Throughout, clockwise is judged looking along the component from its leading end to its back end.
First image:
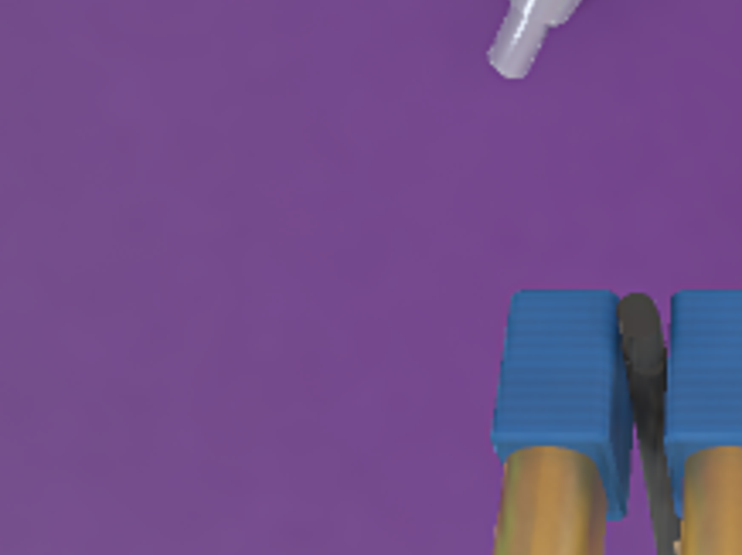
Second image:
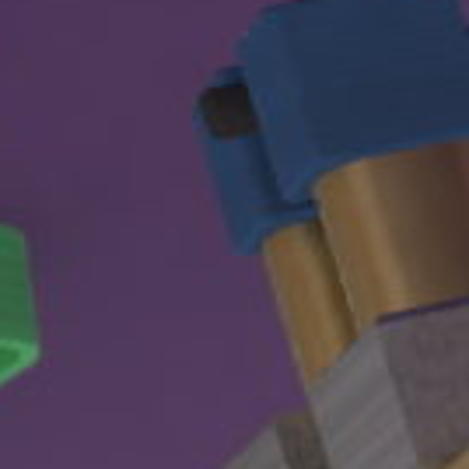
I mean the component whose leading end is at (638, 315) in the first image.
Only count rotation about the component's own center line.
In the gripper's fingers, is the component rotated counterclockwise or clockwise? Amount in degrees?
20.0 deg counterclockwise
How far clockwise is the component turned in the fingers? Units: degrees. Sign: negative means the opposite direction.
-20.0
